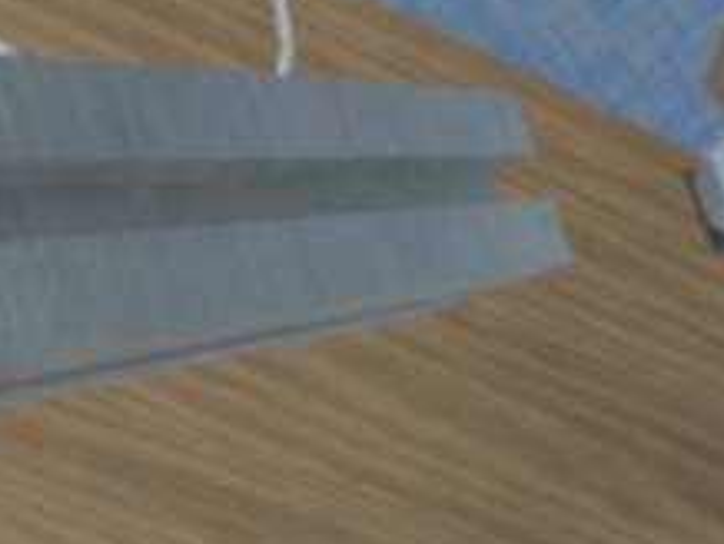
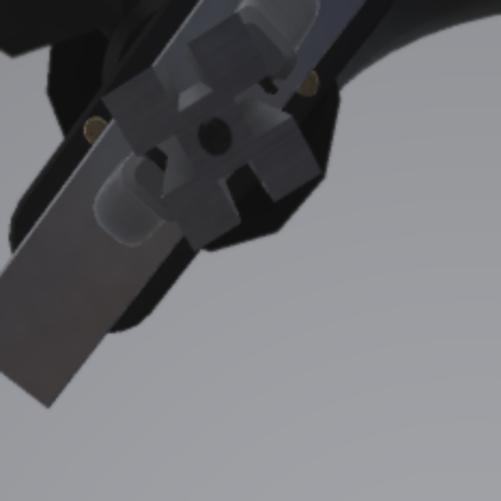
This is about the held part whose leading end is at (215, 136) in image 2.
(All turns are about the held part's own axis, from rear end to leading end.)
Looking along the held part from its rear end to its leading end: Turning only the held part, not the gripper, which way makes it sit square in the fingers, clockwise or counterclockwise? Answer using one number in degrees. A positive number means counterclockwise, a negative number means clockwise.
-18

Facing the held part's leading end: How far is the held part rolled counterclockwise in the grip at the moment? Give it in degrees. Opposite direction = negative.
-18

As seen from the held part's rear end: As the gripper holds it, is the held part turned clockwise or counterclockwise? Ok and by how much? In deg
counterclockwise, 18°

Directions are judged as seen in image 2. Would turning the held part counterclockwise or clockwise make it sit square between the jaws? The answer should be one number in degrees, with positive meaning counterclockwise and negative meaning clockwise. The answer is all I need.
18
